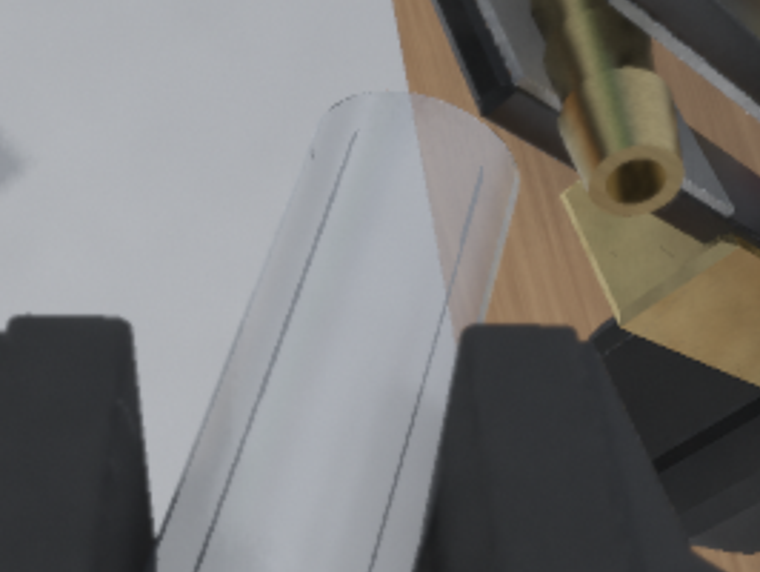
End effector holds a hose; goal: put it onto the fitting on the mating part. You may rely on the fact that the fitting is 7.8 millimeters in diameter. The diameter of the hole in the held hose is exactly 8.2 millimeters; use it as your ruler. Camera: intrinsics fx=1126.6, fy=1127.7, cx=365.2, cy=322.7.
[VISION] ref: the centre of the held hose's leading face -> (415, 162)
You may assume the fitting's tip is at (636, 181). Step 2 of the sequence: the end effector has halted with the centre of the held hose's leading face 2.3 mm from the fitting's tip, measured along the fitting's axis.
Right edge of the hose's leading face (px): (519, 166)
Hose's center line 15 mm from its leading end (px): (346, 378)
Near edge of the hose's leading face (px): (387, 87)
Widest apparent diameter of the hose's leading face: 211 px
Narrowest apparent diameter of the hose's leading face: 131 px
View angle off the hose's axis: 52°
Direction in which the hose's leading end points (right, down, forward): [0.27, -0.83, 0.49]
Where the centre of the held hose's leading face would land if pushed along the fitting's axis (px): (413, 137)
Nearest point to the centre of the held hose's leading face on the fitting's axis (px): (643, 206)
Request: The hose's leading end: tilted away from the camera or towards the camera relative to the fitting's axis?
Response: Towards
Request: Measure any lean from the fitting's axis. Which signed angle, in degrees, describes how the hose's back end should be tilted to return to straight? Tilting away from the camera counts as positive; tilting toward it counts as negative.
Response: -6°
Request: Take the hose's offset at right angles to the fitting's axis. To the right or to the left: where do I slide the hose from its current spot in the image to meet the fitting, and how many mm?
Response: To the right, 13 mm
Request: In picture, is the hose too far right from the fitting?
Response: No
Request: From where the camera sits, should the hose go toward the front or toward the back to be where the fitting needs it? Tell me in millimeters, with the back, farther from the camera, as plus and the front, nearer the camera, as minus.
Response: +8 mm
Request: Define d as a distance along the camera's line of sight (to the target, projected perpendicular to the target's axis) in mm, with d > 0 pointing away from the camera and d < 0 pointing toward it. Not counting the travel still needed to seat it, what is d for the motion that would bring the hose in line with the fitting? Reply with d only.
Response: 8
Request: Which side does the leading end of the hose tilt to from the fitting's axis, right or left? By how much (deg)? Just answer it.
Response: 20° right
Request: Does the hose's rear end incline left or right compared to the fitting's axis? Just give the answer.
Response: Left
